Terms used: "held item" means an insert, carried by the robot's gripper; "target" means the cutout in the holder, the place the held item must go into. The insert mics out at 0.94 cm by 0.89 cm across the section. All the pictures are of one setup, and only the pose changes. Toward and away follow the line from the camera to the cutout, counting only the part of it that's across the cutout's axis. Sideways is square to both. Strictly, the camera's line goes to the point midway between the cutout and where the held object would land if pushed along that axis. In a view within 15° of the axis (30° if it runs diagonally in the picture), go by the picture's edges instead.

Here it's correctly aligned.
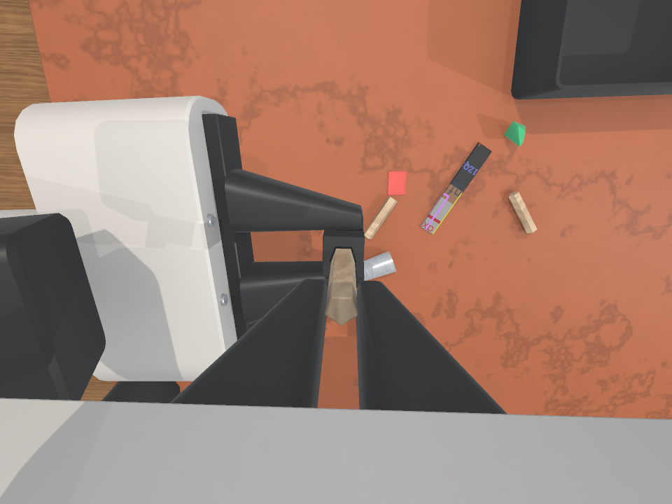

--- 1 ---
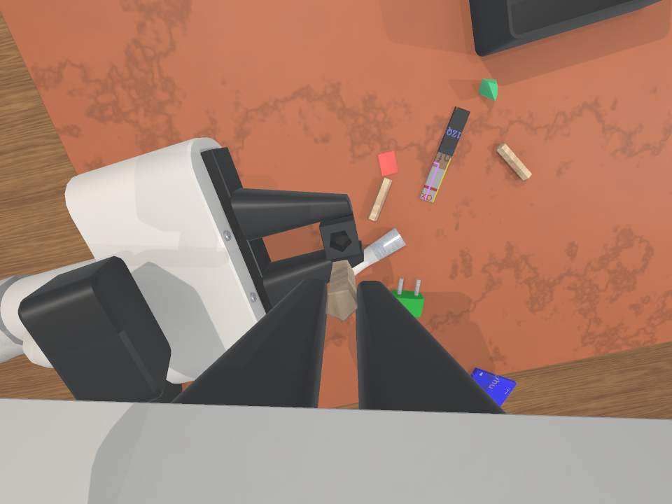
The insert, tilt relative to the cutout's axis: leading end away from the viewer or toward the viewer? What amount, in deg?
10 deg away
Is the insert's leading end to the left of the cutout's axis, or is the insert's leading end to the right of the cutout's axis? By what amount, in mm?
1.2 mm right
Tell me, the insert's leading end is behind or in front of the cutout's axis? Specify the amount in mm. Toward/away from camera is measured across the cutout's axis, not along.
3.6 mm behind
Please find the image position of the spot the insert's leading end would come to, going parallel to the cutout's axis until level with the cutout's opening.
(342, 248)

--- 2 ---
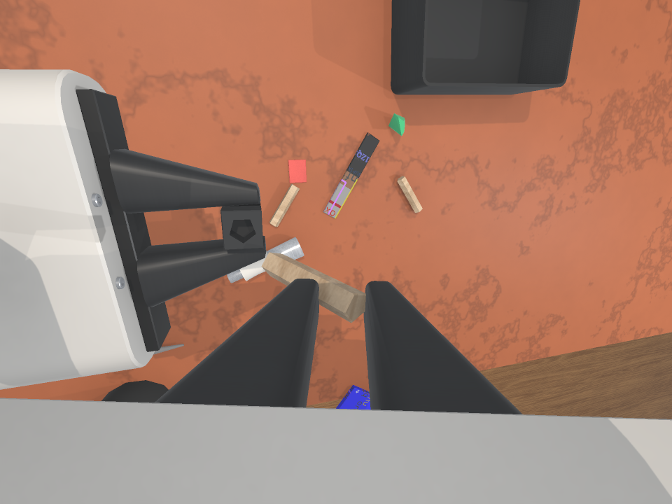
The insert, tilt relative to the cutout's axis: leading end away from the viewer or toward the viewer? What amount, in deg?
1 deg toward
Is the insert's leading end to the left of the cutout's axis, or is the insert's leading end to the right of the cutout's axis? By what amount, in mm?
10.8 mm right
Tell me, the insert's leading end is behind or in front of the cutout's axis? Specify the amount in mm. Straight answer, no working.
6.3 mm behind
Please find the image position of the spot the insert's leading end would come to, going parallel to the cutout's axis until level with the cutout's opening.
(269, 243)

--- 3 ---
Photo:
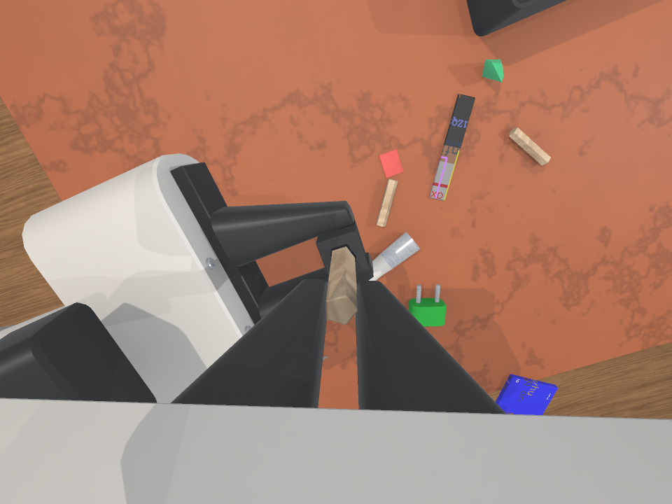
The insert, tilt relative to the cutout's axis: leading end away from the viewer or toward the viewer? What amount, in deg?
0 deg
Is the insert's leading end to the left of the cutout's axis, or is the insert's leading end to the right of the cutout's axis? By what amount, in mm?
0.0 mm
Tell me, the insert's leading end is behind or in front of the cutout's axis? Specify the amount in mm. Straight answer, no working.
0.0 mm
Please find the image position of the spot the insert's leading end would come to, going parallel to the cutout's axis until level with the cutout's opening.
(342, 256)

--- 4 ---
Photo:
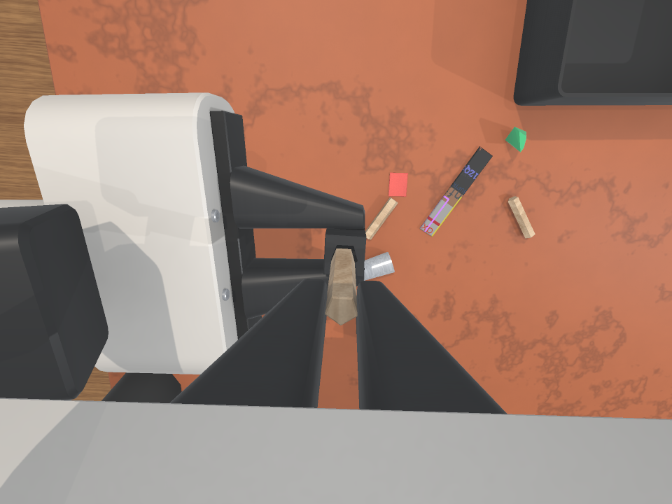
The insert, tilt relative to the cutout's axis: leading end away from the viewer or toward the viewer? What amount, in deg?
0 deg
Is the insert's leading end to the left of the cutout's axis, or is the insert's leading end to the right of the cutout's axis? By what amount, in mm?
0.5 mm left
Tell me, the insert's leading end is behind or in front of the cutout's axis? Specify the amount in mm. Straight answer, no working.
0.2 mm in front
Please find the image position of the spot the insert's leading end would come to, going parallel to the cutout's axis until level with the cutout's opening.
(343, 255)

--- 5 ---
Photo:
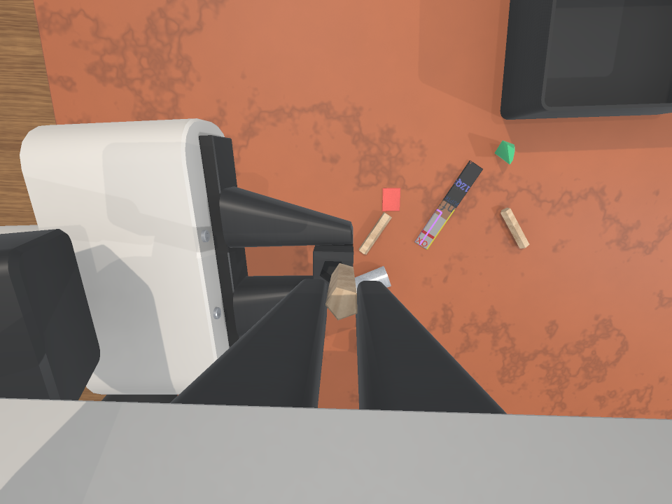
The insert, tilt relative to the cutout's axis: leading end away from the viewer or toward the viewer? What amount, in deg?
9 deg away
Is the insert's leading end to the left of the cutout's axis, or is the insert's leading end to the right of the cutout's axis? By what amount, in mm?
4.5 mm right
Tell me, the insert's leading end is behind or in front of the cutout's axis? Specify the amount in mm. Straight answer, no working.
0.4 mm in front
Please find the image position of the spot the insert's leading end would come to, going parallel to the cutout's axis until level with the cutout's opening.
(343, 271)

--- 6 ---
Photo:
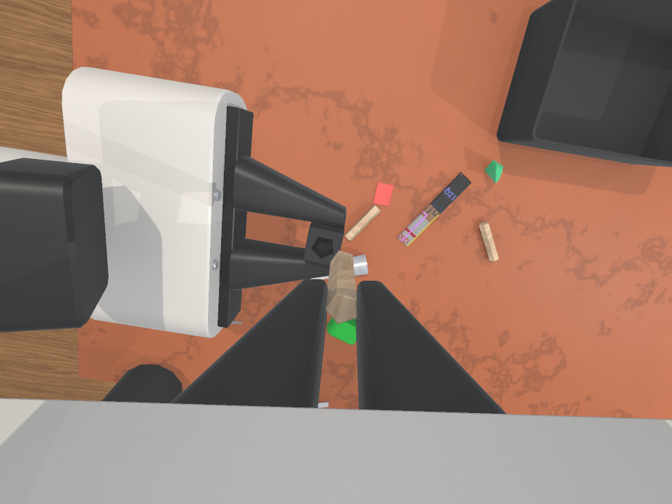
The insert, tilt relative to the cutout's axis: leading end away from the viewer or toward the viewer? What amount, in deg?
2 deg away
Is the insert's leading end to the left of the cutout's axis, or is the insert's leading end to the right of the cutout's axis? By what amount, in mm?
9.3 mm right
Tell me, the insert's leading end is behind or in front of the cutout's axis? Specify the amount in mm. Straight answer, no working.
3.3 mm in front
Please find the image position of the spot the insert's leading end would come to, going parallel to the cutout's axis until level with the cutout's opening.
(343, 243)

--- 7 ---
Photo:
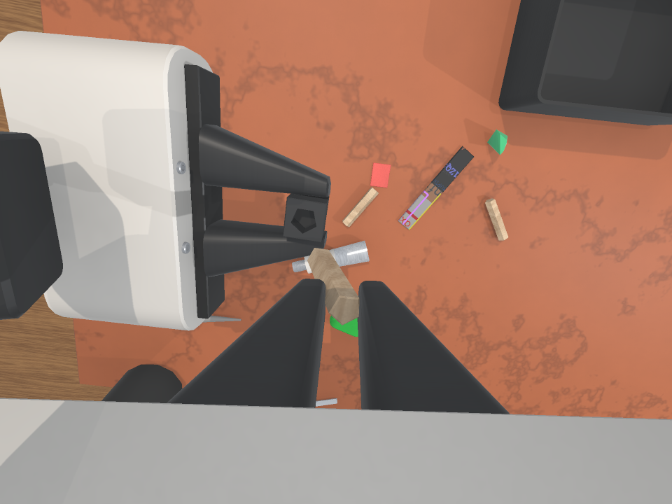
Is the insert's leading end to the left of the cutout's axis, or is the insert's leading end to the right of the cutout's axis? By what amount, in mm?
11.3 mm right
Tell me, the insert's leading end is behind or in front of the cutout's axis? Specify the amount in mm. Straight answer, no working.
8.6 mm behind
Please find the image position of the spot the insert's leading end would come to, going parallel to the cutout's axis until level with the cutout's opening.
(321, 248)
